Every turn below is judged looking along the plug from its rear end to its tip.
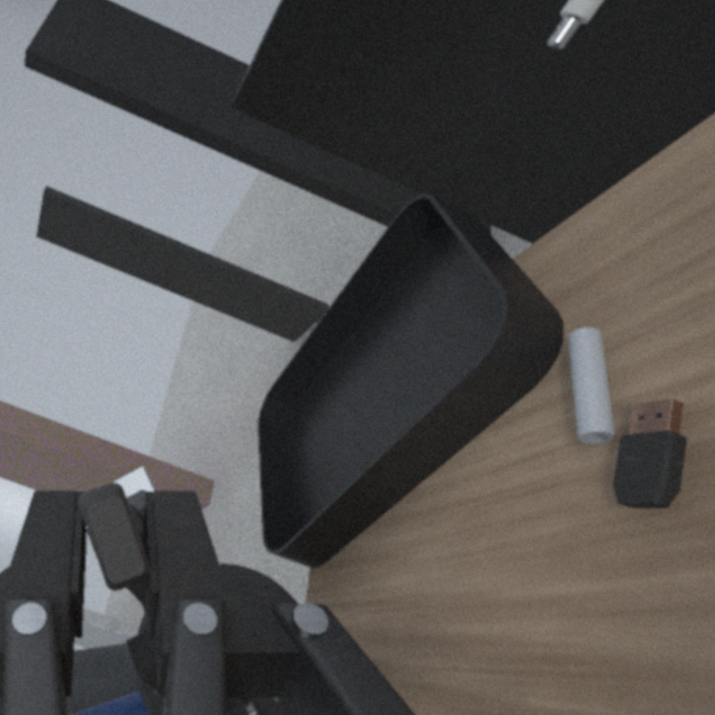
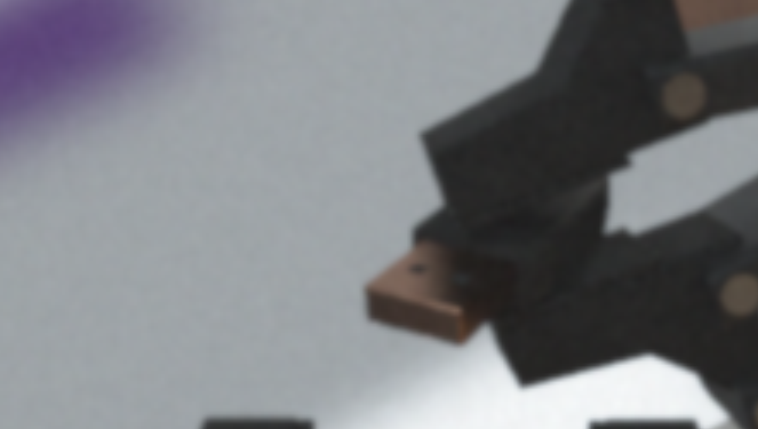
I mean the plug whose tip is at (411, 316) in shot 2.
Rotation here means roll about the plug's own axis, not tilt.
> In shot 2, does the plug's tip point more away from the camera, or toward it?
toward

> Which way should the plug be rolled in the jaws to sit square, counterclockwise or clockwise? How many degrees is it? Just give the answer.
19° clockwise

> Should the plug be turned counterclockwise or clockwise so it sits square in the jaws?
clockwise
